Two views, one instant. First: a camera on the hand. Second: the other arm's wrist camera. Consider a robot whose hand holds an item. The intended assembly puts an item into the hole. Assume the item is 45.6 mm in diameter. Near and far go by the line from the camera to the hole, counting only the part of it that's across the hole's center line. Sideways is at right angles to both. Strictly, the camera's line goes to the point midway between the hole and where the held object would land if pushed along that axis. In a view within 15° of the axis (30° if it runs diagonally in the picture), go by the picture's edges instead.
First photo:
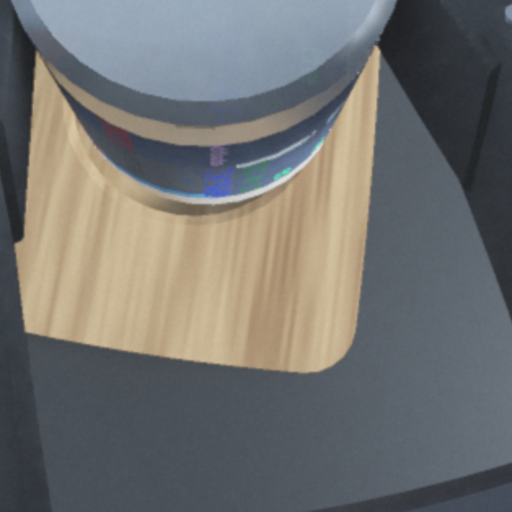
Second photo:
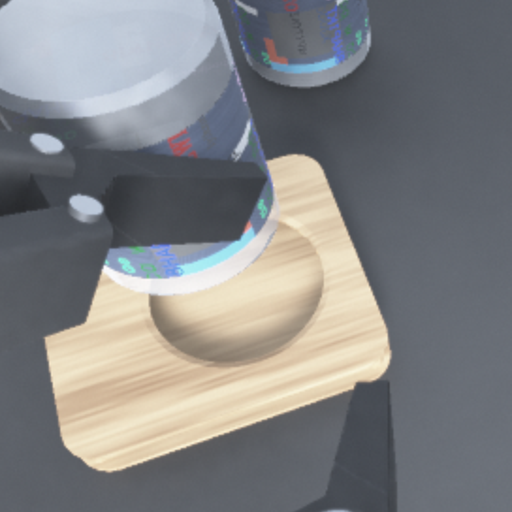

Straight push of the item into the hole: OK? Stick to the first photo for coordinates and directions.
No. Tilt the item's top 6° right, pivoting on its bottom. Move the item 0.004 m away from the camera. Then guide it straight in.
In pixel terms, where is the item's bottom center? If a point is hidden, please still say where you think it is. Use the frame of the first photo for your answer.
(208, 73)
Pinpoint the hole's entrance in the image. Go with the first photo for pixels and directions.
(194, 95)
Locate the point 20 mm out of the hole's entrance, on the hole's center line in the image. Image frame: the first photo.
(202, 66)
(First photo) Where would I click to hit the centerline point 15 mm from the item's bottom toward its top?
(207, 42)
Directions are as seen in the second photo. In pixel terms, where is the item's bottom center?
(189, 227)
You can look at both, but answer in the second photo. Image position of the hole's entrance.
(235, 283)
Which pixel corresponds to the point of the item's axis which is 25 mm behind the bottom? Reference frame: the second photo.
(151, 148)
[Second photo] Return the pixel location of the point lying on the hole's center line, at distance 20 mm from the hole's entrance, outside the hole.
(215, 241)
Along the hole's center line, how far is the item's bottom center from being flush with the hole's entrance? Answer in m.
0.029 m
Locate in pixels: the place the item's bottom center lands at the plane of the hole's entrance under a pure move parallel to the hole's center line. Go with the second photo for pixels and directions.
(222, 290)
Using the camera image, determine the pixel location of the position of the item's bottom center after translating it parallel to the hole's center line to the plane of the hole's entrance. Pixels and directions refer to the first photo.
(195, 115)
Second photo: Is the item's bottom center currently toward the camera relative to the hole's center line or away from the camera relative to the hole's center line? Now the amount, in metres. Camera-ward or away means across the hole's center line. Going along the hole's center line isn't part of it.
0.000 m
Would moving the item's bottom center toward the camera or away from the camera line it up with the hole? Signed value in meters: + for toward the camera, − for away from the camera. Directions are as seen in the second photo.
0.000
